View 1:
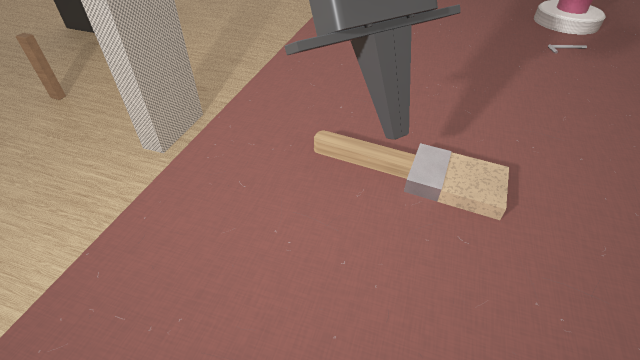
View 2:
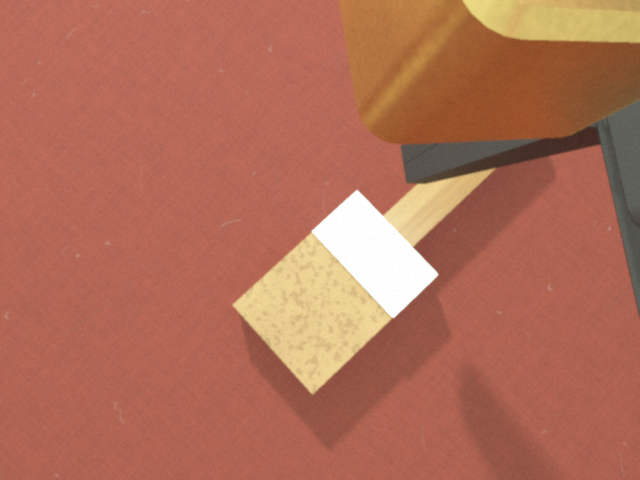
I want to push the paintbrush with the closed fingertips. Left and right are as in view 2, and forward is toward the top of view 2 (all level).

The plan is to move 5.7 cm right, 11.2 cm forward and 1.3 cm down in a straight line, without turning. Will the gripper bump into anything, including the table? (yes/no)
no
